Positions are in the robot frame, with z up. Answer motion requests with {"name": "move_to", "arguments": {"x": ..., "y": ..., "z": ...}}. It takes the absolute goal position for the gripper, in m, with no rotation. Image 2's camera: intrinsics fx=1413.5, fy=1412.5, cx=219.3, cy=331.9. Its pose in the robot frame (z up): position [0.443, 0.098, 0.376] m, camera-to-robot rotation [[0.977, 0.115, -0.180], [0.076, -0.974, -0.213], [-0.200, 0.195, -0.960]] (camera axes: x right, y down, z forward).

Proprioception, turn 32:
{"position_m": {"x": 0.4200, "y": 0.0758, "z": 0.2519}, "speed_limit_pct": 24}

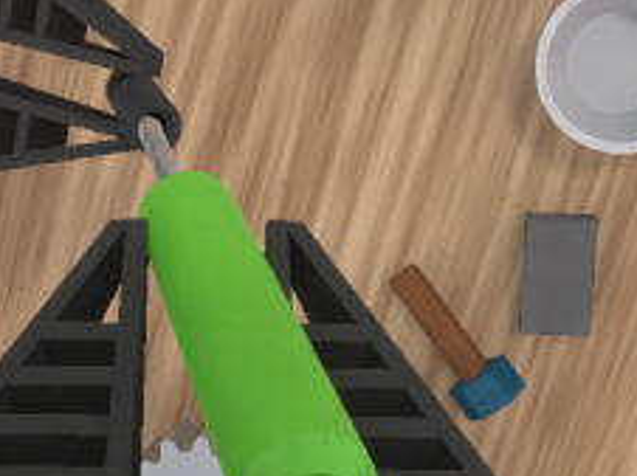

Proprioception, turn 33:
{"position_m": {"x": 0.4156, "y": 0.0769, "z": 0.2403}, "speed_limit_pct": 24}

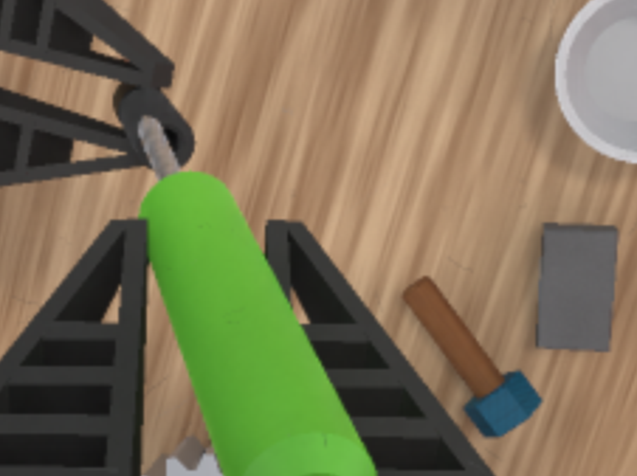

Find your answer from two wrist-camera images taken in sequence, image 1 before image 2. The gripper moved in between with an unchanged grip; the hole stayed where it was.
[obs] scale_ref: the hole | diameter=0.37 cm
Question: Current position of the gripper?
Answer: {"x": 0.4156, "y": 0.0769, "z": 0.2403}
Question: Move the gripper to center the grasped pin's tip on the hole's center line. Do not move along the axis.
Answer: {"name": "move_to", "arguments": {"x": 0.4183, "y": 0.0737, "z": 0.2390}}
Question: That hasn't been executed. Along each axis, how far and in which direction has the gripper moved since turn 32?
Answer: {"x": -0.0044, "y": 0.0011, "z": -0.0116}
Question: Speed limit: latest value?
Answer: 24%
